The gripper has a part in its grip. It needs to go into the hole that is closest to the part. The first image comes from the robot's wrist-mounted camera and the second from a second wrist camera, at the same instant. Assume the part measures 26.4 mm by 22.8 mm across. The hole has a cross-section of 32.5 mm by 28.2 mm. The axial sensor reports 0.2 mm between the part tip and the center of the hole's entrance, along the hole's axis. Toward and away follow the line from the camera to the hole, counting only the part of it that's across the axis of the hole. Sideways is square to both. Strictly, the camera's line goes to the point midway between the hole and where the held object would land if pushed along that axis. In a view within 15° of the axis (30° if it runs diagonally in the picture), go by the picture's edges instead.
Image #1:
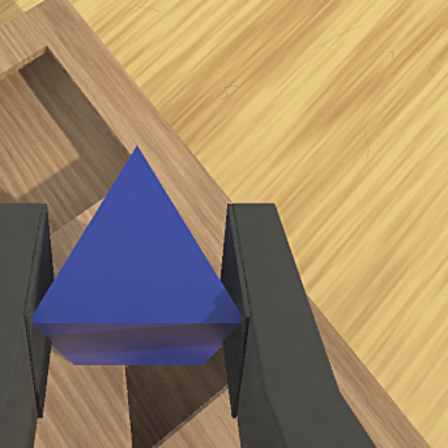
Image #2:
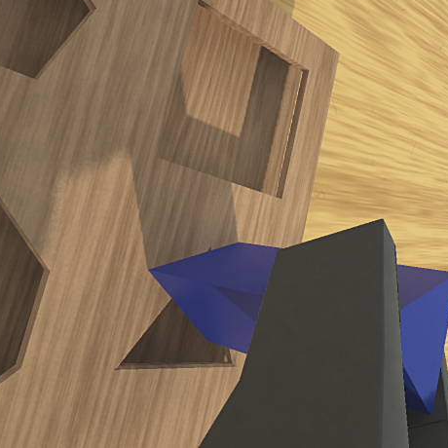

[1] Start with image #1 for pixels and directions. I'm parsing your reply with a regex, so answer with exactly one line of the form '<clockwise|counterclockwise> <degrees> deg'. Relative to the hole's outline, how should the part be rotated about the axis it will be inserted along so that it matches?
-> counterclockwise 36 deg

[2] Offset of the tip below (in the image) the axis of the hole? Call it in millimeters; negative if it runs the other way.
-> -8.1

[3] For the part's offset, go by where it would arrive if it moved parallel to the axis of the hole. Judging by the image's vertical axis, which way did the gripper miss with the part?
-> Up

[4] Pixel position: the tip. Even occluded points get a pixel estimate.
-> (138,326)

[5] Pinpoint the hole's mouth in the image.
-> (170,367)

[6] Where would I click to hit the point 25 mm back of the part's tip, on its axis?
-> (137,308)

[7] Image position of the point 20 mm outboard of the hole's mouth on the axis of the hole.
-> (174,359)

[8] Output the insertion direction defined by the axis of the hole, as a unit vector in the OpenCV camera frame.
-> [0.00, 0.44, 0.90]

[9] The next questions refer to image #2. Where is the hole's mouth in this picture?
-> (192,326)

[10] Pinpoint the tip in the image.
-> (200,283)

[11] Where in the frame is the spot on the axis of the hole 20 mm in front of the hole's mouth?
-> (244,343)

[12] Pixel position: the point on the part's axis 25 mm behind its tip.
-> (267,299)

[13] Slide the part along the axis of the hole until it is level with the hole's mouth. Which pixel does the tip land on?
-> (200,283)

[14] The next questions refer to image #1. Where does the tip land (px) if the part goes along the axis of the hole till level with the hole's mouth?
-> (138,326)
